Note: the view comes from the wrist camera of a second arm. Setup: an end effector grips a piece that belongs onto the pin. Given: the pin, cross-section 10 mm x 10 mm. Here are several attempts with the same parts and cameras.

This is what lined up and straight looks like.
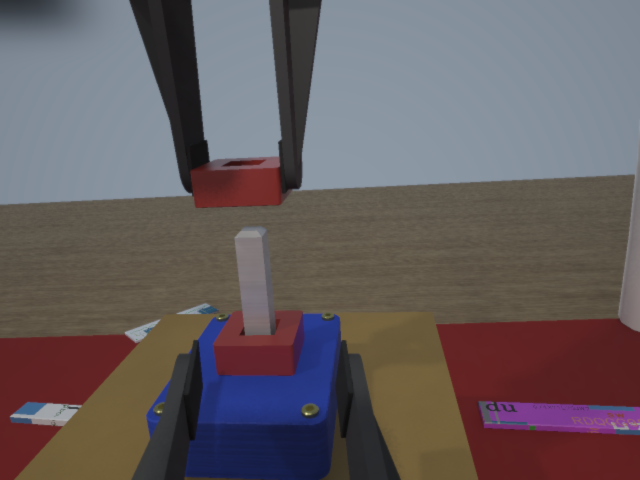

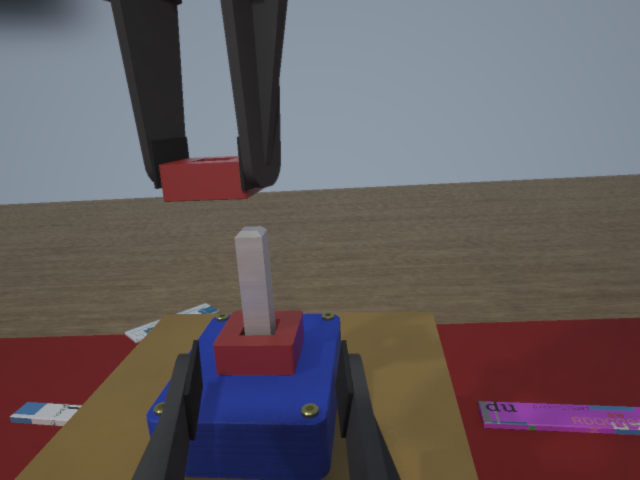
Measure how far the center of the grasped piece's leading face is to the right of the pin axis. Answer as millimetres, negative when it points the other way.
-10.2

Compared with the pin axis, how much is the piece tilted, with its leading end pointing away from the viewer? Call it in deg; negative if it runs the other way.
-3

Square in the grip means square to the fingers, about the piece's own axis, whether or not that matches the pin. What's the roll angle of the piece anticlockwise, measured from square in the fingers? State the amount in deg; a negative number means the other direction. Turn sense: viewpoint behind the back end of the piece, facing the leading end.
18

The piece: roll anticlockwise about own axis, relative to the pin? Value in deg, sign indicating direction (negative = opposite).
-1

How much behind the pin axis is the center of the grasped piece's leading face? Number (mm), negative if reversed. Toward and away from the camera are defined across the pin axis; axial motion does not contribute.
4.1

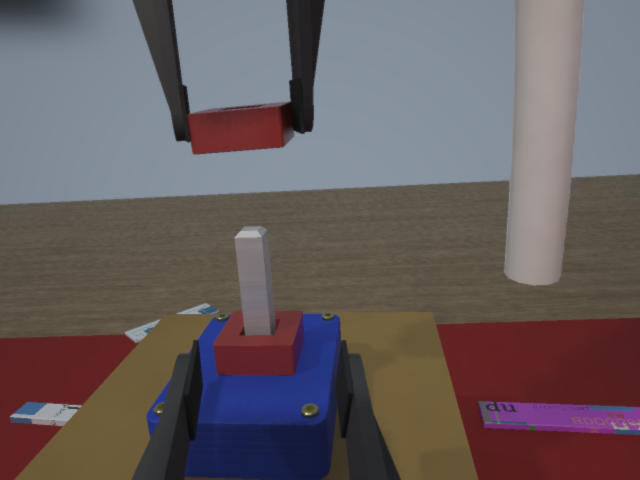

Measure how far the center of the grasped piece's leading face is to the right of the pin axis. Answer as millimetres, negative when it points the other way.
1.6

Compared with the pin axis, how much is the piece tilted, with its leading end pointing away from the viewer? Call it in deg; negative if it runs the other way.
1

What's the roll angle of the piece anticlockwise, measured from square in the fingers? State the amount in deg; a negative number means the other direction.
-15

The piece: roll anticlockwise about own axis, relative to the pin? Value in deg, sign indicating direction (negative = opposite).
2

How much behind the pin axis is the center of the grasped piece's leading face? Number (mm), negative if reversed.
-4.1

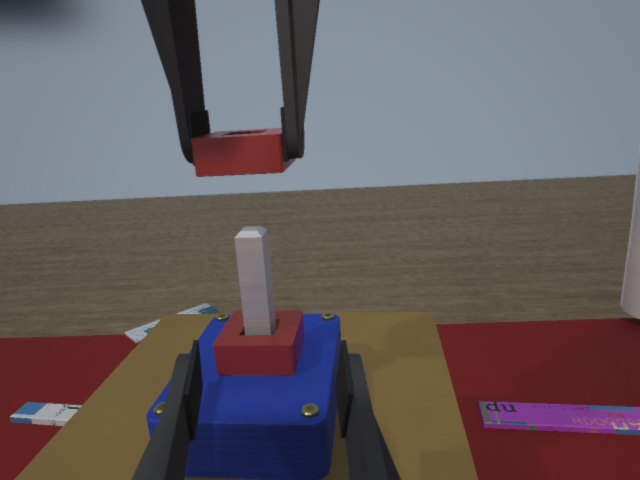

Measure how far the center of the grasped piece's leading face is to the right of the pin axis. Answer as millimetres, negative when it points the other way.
1.6

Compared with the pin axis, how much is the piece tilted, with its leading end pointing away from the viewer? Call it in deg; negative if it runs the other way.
0

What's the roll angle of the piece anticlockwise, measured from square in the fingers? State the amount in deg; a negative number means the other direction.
0

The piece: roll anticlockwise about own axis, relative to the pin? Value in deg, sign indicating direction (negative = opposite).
0

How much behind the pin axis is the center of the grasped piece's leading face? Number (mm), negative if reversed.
0.7
